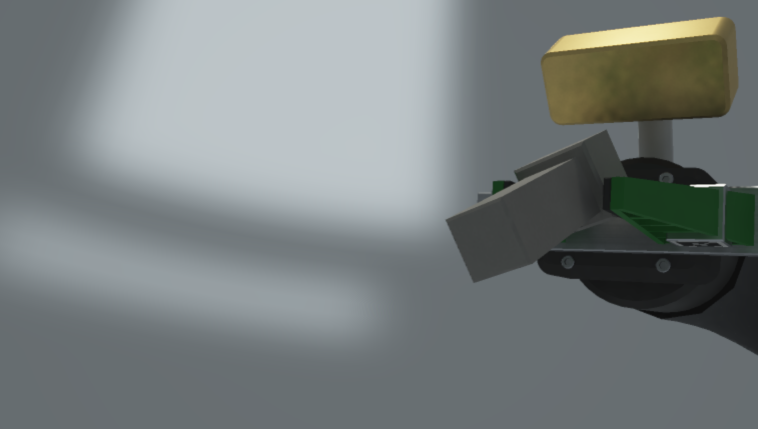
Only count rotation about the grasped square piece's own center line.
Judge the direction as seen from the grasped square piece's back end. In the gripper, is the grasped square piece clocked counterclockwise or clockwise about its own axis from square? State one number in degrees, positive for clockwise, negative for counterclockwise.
19
